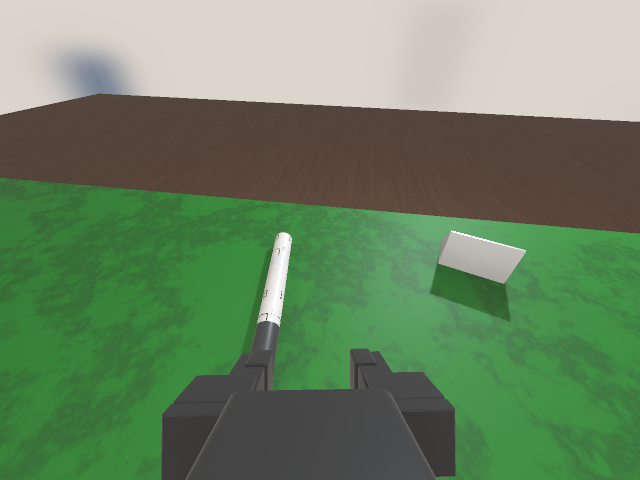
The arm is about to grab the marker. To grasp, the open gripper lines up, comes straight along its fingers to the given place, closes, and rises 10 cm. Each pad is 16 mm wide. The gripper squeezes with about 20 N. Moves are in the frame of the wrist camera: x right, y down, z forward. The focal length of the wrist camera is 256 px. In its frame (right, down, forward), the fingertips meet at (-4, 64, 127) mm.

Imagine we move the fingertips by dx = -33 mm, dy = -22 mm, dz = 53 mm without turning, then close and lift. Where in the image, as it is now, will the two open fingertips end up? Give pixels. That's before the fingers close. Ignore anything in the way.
(238, 299) and (293, 298)

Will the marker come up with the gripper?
No

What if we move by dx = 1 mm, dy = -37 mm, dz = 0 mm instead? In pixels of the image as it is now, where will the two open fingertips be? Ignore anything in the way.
(275, 295) and (352, 294)

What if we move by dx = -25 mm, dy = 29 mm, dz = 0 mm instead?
(222, 428) and (300, 426)

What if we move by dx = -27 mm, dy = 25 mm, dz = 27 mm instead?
(236, 388) and (300, 387)

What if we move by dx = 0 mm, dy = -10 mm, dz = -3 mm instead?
(271, 351) and (350, 350)
